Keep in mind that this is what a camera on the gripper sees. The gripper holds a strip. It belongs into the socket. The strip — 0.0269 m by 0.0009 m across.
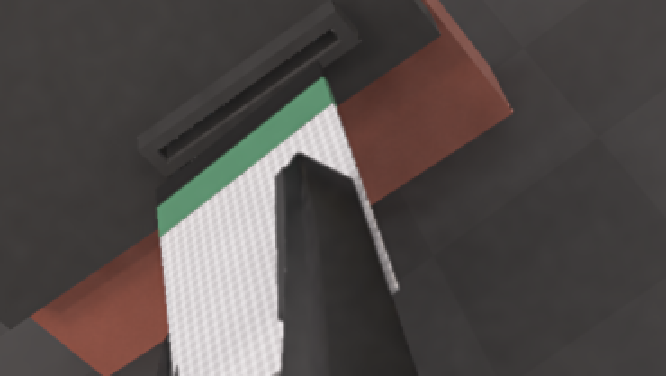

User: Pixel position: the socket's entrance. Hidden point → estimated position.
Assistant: (247,97)

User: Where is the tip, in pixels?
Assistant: (236,128)

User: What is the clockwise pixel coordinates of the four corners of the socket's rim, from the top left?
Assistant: (159,151), (331,30), (339,40), (168,160)

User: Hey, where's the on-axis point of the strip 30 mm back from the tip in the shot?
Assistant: (268,281)

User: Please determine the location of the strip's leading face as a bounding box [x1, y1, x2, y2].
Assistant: [156, 61, 320, 192]

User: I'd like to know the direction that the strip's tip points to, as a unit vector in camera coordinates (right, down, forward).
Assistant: [-0.12, -0.53, 0.84]

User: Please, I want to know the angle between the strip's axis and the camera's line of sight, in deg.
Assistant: 33°

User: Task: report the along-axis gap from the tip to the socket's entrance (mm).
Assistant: 5.0 mm

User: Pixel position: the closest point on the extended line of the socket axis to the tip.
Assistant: (251,118)

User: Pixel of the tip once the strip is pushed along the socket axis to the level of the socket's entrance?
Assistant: (233,107)

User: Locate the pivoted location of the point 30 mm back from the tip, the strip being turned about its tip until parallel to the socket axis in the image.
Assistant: (261,286)

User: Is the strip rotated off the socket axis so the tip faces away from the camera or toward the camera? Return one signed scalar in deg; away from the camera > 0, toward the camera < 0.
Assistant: 1

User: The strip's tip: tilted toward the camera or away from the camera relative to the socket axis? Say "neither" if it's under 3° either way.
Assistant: neither

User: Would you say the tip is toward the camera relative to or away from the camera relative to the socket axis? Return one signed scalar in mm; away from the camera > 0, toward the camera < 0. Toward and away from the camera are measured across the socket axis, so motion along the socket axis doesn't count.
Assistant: 1.2

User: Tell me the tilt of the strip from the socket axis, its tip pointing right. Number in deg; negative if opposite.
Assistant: -1

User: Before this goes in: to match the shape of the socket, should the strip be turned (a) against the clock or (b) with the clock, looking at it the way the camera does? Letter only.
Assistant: b

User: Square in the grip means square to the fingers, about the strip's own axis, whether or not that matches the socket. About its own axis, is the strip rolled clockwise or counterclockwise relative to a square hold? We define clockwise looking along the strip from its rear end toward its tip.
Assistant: Clockwise
